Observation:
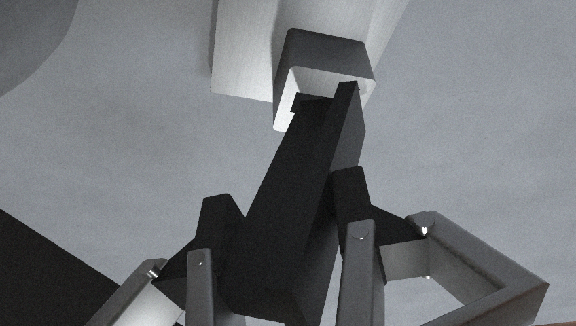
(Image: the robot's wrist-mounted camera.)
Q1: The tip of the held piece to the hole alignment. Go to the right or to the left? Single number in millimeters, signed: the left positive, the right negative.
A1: 4.1

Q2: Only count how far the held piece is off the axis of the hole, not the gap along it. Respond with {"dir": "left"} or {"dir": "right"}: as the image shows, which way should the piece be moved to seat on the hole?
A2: {"dir": "left"}

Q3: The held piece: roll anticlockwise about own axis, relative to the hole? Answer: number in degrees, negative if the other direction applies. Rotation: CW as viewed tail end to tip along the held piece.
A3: 30

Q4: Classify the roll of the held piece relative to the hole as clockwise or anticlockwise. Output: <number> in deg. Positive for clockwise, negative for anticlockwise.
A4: -30

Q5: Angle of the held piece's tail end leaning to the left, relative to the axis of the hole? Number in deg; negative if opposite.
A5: 17

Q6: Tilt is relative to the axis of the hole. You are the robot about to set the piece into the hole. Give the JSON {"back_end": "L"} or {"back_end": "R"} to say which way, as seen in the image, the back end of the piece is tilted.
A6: {"back_end": "L"}

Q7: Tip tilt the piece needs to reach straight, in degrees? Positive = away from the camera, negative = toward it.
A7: -9°

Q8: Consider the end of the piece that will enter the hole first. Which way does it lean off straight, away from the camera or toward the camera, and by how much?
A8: Away from the camera, 9°

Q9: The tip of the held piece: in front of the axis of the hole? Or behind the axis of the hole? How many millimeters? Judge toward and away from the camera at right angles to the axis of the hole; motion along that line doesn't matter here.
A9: In front, 3.1 mm

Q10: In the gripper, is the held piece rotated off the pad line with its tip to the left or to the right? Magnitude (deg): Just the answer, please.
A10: Right, 16 degrees
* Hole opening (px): (321, 107)
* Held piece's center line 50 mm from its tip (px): (298, 200)
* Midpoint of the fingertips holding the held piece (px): (288, 202)
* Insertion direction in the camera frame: [-0.03, -0.78, 0.62]
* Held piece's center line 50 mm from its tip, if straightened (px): (348, 214)
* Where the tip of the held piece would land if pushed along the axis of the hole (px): (330, 100)
